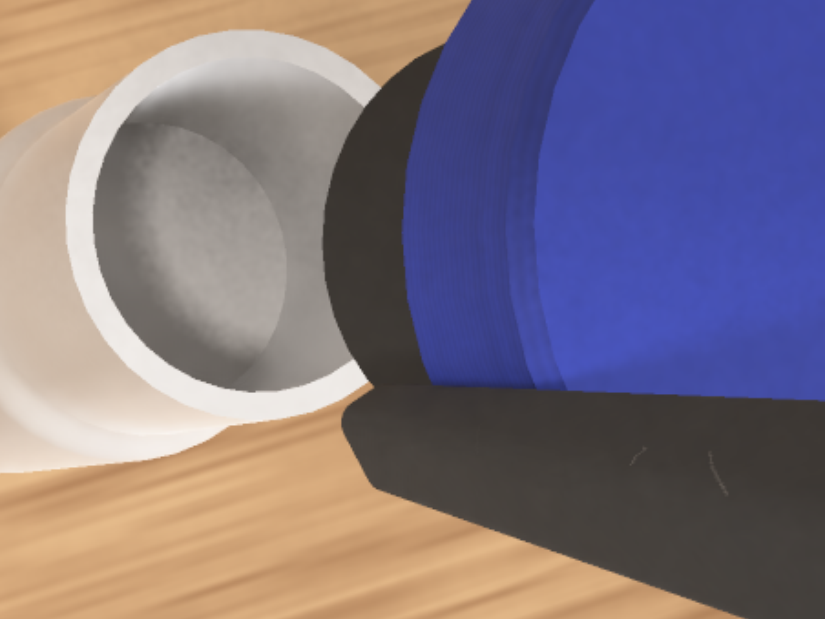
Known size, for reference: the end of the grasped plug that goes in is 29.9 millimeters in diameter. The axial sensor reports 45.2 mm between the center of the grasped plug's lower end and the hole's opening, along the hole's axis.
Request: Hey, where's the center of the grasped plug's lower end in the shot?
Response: (507, 241)

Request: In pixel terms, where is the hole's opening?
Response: (255, 224)

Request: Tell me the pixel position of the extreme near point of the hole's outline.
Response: (102, 275)

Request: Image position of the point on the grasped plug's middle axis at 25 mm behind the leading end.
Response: (766, 225)

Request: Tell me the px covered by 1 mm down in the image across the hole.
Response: 11.2

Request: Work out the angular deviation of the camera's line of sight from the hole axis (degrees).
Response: 22°

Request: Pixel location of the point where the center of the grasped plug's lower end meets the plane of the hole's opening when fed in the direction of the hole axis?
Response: (265, 309)

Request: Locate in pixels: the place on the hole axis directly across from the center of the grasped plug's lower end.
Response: (493, 129)

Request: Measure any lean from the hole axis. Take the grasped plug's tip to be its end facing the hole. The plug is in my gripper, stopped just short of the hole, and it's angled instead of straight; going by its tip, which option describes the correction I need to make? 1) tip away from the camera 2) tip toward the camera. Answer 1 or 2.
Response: 1

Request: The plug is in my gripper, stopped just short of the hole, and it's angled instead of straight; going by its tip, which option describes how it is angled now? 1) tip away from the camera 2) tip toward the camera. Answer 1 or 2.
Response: 2

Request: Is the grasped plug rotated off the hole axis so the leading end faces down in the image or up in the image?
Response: Up

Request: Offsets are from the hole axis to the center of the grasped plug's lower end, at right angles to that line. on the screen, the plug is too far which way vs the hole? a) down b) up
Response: a

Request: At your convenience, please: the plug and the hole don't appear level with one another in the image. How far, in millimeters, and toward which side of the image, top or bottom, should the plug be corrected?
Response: Toward the top, 7.5 mm
